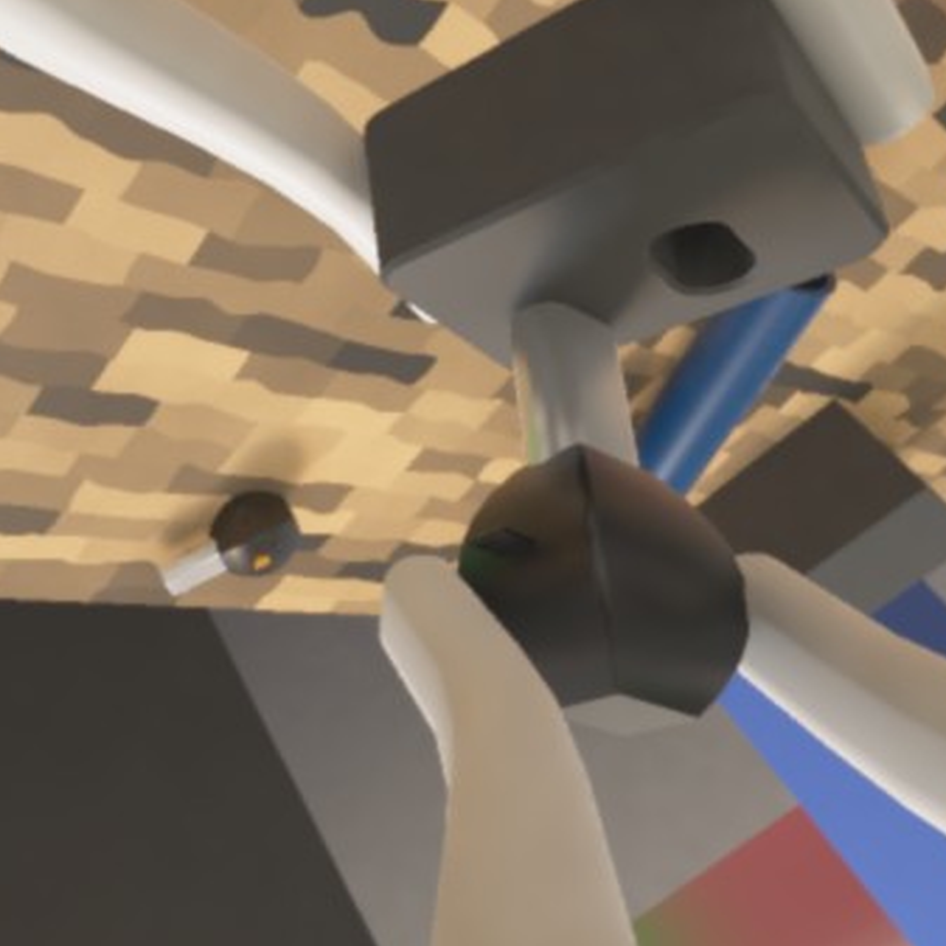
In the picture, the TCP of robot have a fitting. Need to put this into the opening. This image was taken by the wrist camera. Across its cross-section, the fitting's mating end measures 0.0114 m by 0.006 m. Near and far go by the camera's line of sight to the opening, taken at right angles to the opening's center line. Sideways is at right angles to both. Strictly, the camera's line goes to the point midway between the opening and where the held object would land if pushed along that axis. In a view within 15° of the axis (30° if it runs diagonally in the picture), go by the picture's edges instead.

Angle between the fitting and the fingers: 47 degrees

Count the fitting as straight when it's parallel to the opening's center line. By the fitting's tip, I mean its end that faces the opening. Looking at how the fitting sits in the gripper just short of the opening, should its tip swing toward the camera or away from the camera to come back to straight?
Its tip should swing 3° toward the camera.

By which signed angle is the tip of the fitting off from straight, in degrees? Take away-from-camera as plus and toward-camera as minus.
+3°
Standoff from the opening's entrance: 0.8 mm

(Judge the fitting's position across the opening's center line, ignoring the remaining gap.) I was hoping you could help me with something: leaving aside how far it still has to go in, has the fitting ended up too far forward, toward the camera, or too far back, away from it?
back
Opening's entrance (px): (704, 261)
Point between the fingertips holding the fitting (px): (573, 598)
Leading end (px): (561, 328)
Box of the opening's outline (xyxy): [650, 225, 757, 293]
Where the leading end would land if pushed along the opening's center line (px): (559, 321)

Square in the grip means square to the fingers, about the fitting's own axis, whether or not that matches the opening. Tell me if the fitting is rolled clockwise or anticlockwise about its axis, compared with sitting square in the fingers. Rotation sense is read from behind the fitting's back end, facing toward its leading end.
Clockwise
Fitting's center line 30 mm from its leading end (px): (610, 639)

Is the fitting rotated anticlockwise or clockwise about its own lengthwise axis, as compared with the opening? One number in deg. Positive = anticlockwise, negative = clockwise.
12

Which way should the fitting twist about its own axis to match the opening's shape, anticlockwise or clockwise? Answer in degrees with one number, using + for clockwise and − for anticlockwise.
12
